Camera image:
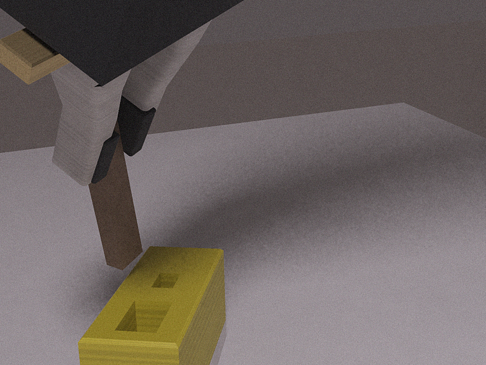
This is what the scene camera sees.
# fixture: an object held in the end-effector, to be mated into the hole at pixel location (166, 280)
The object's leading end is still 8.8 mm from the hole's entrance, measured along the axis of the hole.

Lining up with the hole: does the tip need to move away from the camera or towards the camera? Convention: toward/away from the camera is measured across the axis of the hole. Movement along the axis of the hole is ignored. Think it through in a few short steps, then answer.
Tip at [124, 258], hole at [166, 280]
Gap along the axis ≈ 8.8 mm
Pushed straight in, it lands at [126, 280]
Its miss has a component of 3.8 px away from the camera
Scale that way ≈ 1.11 px/mm
Offset = 3.8 / 1.11 = 3.4 mm
Final answer: towards
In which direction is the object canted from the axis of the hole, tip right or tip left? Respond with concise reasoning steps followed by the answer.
Tip at [124, 258]
30 mm back along its center line: [110, 190]
If it were straight, that would be at [119, 180]
The difference has a component of 8.4 px left
At about 2.89 px/mm, that's 8.4 / 2.89 = 2.9 mm
Its rear end leans asin(2.9 / 30) = 6° that way, so its tip points right
Final answer: right
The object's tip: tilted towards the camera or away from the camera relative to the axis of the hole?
away
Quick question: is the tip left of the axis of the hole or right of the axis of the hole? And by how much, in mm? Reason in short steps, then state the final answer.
Tip at [124, 258], hole at [166, 280]
Gap along the axis ≈ 8.8 mm
Pushed straight in, it lands at [126, 280]
Its miss has a component of 39.5 px left
Scale that way ≈ 2.71 px/mm
Offset = 39.5 / 2.71 = 14.6 mm
Final answer: left, 14.6 mm
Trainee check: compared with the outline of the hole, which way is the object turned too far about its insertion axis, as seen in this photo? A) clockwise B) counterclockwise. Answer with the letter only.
A
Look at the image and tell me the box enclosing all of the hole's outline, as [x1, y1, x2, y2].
[151, 272, 180, 288]
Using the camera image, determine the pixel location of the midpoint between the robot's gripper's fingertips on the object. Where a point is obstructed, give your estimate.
[99, 151]
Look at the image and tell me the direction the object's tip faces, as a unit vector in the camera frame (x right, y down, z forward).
[0.07, 0.84, 0.54]
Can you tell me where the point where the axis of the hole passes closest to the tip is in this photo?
[164, 258]
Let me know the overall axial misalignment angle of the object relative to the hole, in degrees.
16 deg
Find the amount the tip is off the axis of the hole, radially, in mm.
15.0 mm
